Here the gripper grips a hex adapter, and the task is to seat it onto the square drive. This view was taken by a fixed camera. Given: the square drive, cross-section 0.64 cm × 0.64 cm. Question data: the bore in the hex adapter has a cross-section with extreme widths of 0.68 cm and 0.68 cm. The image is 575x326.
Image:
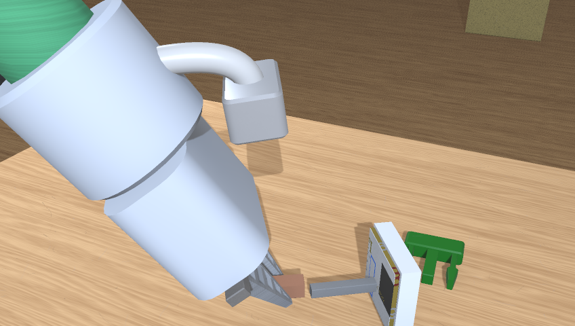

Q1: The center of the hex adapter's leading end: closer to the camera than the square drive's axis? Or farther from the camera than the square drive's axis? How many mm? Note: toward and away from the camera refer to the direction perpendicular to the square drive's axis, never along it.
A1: Can't tell exactly from this view: probably between 1 mm closer and 13 mm farther. I'd look again from closer, or from another side.
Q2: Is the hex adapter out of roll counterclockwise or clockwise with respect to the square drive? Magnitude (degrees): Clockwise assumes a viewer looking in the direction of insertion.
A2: 19° clockwise
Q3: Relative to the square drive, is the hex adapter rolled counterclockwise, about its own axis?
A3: no
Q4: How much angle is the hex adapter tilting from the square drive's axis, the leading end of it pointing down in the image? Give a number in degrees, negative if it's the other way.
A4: 2
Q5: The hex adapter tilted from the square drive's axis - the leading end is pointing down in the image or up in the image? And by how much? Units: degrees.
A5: 2° down
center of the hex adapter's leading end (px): (303, 285)
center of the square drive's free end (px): (310, 291)
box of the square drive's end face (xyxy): [309, 283, 311, 298]
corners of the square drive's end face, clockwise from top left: (309, 283), (311, 290), (311, 298), (309, 291)
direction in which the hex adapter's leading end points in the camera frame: [0.99, -0.04, 0.12]
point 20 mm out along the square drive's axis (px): (277, 294)
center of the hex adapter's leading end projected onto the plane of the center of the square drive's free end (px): (309, 285)
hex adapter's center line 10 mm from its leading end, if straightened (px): (286, 287)
